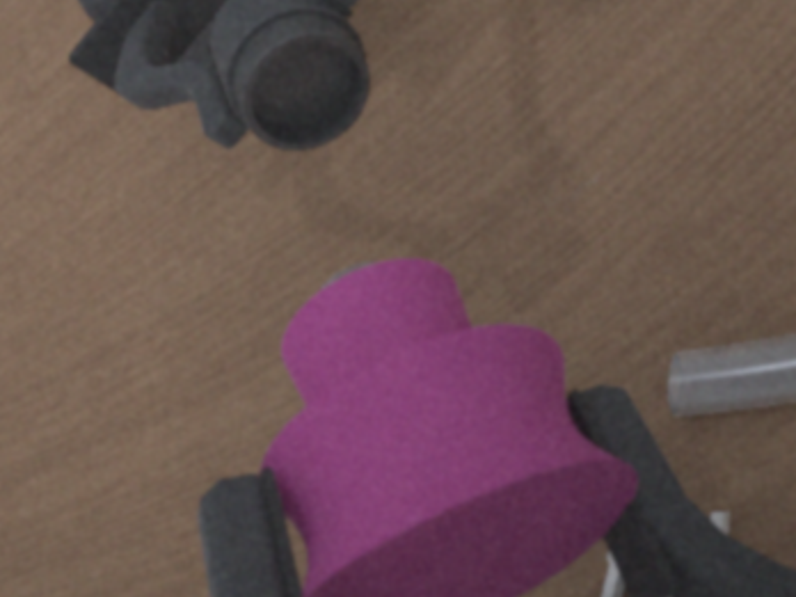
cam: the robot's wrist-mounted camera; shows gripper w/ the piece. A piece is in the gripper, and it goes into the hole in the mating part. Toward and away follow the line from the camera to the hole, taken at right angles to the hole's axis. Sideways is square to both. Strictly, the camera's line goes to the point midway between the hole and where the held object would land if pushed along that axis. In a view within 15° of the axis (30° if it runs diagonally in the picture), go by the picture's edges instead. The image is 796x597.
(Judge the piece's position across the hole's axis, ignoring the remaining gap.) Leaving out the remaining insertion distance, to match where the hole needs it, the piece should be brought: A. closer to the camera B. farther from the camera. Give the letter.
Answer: A
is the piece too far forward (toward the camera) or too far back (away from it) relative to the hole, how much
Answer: too far back, 5.6 mm
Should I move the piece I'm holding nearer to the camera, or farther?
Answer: I should move it nearer.
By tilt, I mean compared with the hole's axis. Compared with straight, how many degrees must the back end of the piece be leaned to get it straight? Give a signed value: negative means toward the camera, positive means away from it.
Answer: -6°
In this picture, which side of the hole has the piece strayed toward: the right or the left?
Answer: It has strayed toward the left.
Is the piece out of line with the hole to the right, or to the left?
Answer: left
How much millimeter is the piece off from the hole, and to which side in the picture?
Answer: 5.7 mm to the left
